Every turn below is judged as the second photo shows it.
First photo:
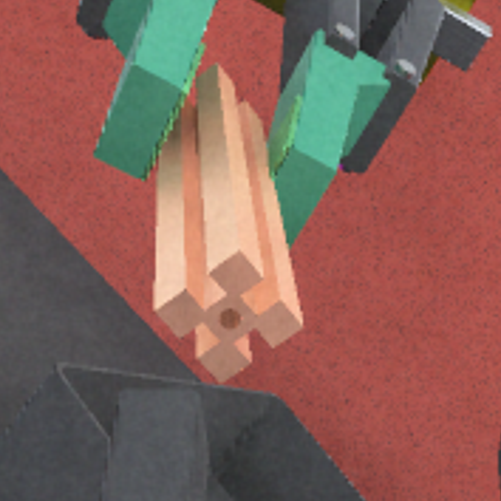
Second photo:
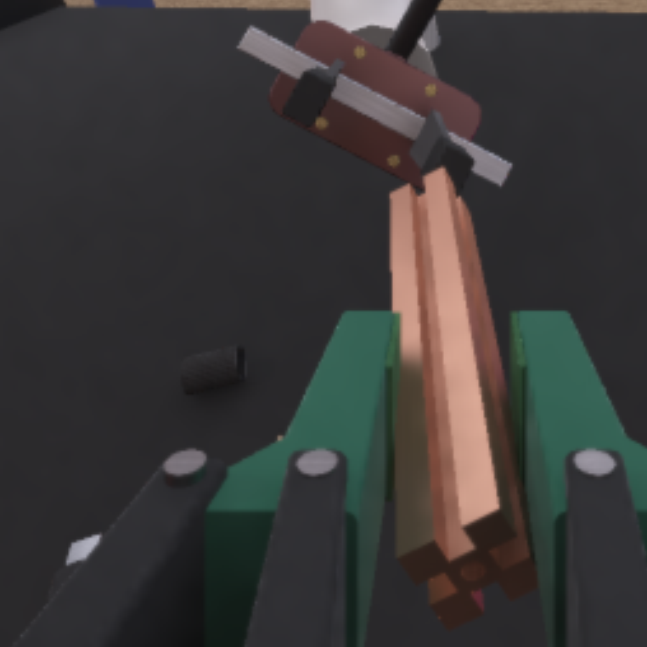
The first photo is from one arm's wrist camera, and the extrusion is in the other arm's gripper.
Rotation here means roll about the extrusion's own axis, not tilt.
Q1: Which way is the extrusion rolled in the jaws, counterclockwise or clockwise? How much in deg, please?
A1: counterclockwise, 27 degrees
